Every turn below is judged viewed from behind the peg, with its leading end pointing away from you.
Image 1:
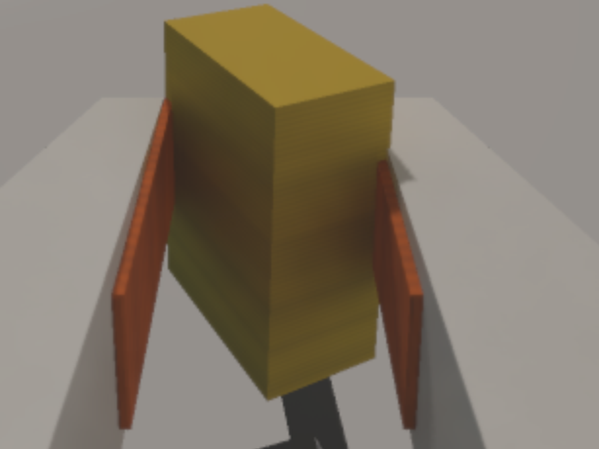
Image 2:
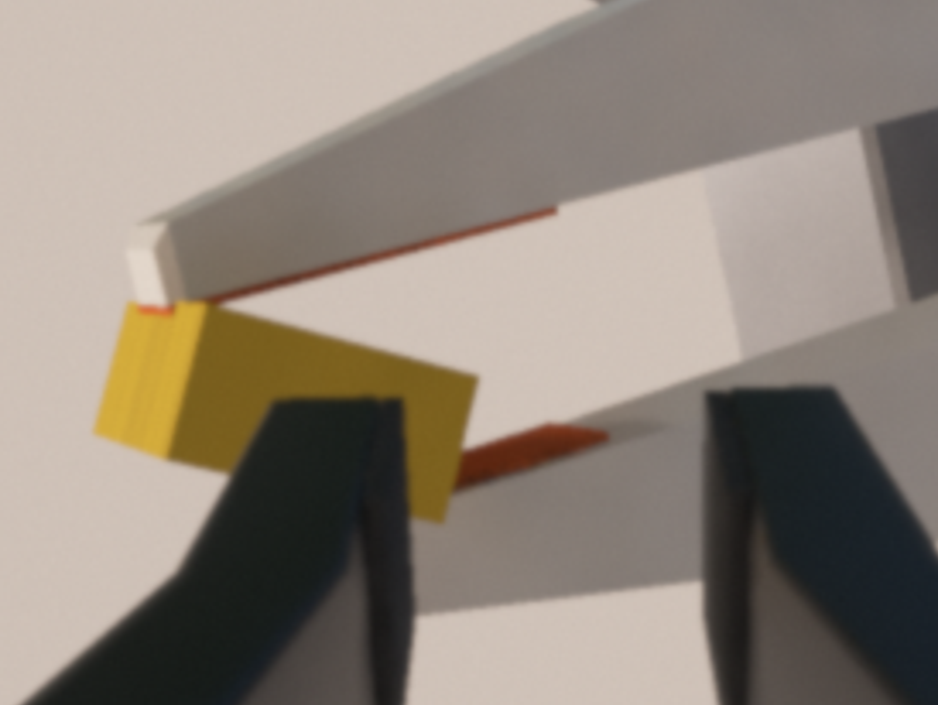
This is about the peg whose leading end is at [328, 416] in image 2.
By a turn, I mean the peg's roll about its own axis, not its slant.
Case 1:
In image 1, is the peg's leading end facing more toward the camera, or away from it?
away
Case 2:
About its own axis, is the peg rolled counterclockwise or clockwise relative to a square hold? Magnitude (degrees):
29° counterclockwise
